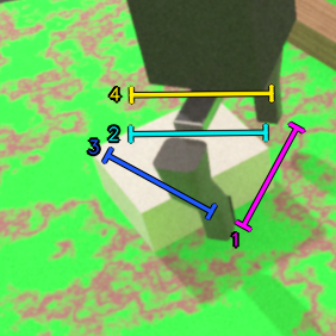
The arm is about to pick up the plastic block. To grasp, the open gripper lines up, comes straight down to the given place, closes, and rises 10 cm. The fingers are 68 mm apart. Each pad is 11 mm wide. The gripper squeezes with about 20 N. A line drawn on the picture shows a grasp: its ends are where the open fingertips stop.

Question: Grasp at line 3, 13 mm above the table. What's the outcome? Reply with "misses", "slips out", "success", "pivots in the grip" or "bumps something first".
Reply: success
